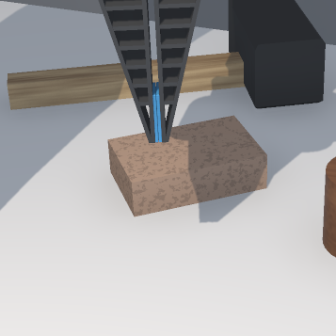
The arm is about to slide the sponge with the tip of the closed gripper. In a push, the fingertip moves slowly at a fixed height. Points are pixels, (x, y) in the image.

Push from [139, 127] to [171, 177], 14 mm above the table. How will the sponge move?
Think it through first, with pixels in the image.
In the image, it goes mostly down.
The center of mass is at [186, 163].
The push's line passes left of the center of mass.
Pushing down, left of the center of mass, turns it counterclockwise.
Answer: It slides, and turns counterclockwise by about 40° (seen from above).
